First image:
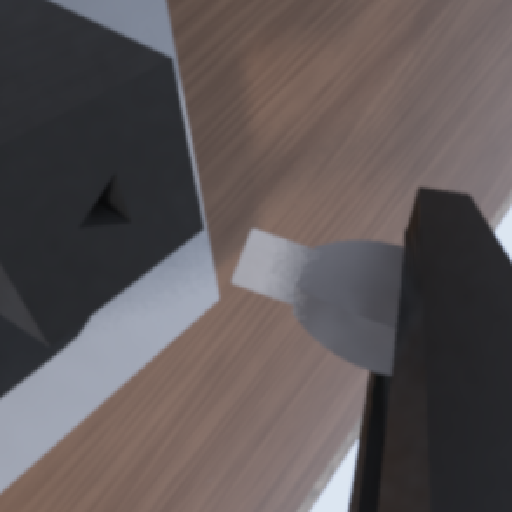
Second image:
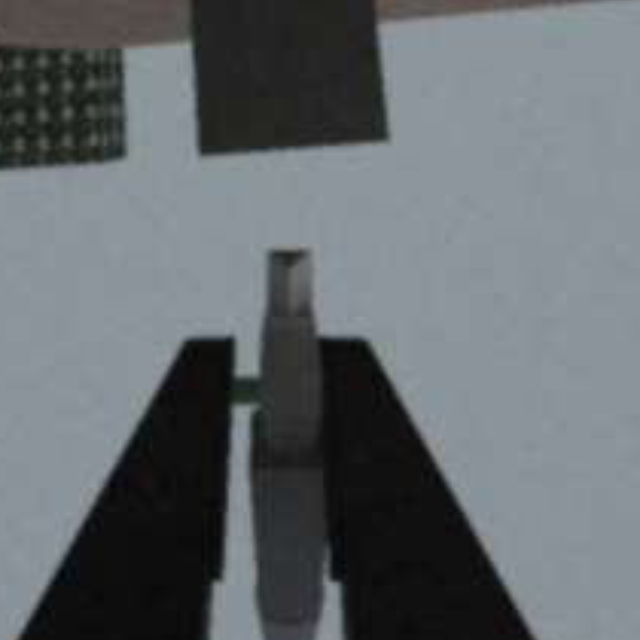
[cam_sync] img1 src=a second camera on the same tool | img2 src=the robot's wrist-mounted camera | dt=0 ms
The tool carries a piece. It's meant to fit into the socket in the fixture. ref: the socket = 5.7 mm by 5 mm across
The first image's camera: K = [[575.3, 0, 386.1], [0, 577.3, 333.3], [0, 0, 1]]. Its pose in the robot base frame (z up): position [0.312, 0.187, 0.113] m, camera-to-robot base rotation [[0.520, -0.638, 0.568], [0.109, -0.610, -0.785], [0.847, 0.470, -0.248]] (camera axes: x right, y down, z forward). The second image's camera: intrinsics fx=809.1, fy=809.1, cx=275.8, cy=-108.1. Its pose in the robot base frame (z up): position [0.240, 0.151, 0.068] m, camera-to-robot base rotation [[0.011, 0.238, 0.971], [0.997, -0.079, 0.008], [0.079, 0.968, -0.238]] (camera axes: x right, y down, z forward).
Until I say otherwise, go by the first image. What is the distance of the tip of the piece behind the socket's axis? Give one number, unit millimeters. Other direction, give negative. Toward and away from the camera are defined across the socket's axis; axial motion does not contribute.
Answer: +3.0
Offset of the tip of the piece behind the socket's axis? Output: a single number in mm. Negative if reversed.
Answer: +3.0
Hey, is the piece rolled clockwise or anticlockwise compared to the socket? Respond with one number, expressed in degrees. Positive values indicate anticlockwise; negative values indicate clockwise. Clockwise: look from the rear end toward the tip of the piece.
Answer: 0
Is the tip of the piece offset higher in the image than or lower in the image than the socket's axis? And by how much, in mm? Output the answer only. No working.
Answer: higher, 2.0 mm
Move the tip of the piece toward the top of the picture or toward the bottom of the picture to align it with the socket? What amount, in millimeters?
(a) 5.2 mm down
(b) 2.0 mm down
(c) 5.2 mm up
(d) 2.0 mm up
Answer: b
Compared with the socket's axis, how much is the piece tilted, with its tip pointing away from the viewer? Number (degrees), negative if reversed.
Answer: -13
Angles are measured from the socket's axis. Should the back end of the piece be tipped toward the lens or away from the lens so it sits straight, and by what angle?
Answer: Toward the lens, 13°
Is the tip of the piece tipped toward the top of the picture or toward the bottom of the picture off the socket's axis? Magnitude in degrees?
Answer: down, 10°
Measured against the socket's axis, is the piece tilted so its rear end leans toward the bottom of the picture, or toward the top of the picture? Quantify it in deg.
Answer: up, 10°
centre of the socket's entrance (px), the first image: [109, 208]
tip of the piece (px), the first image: [244, 259]
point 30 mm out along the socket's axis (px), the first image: [396, 373]
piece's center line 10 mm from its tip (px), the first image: [351, 296]
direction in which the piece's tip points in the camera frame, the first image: [-0.94, -0.33, 0.02]
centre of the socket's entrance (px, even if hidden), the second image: [293, 143]
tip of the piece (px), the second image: [289, 256]
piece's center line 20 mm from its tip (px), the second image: [289, 429]
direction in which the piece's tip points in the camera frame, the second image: [0.00, -1.00, -0.03]
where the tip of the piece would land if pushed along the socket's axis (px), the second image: [280, 142]
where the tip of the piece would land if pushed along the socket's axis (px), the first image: [141, 201]
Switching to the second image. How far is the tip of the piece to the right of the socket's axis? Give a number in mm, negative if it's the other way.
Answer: -1.4
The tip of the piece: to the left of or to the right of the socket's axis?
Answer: left
